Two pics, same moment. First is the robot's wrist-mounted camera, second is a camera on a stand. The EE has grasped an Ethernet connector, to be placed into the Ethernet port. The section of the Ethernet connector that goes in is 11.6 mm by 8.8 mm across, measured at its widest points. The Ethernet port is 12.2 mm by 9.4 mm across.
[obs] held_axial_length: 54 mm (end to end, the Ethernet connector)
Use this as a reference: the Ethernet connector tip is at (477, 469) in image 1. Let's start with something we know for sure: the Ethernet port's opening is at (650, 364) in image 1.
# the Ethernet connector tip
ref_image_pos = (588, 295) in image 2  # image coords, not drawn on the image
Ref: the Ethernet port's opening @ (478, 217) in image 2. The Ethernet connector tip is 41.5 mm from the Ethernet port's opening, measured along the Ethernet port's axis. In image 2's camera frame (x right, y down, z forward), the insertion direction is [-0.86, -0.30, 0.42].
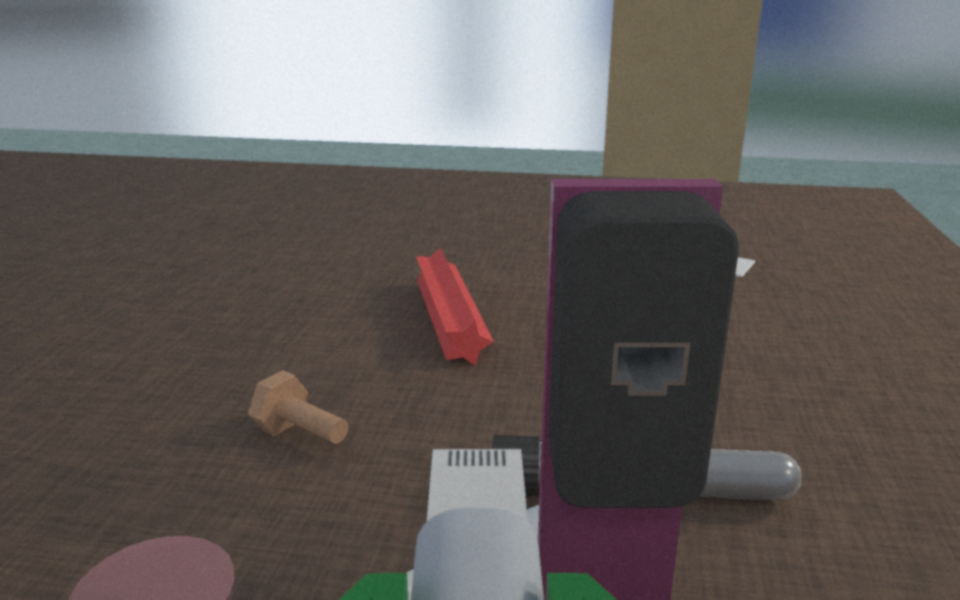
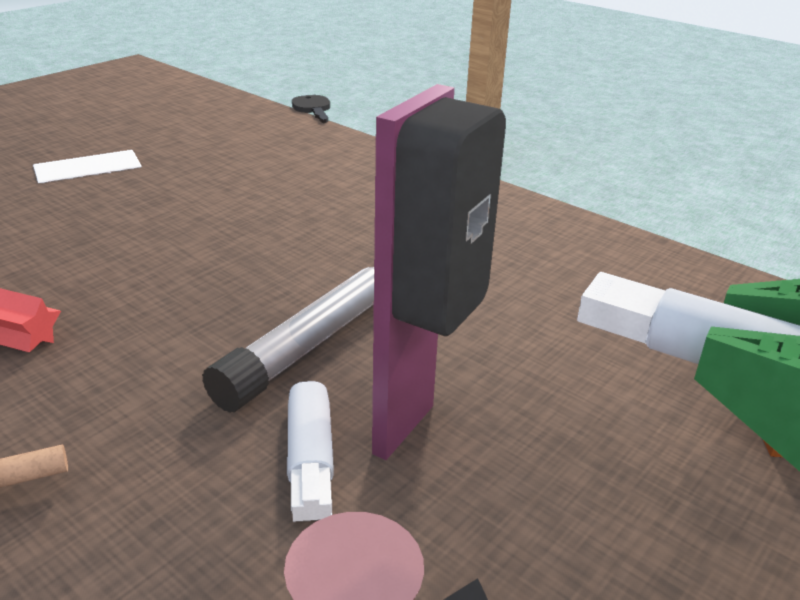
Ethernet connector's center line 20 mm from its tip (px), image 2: (681, 324)

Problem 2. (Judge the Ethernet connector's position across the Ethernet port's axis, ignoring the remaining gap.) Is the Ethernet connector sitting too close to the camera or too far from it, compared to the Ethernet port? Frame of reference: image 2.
Too close

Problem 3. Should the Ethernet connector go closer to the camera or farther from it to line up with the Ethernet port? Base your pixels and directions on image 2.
Farther
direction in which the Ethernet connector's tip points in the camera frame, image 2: [-0.86, -0.30, 0.42]
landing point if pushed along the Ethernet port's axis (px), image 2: (422, 244)
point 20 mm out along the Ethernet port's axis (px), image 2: (546, 236)
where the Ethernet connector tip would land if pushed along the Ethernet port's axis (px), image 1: (477, 334)

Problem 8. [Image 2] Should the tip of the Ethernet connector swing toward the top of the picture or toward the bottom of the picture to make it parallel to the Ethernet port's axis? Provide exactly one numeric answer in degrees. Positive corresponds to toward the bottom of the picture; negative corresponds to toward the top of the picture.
0
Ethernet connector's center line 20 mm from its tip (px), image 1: (477, 576)
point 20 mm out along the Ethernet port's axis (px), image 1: (674, 422)
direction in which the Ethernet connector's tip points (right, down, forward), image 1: [0.00, -0.40, 0.91]

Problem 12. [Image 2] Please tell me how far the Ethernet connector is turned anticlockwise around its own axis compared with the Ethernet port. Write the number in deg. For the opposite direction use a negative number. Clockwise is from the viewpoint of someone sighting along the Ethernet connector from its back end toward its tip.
0
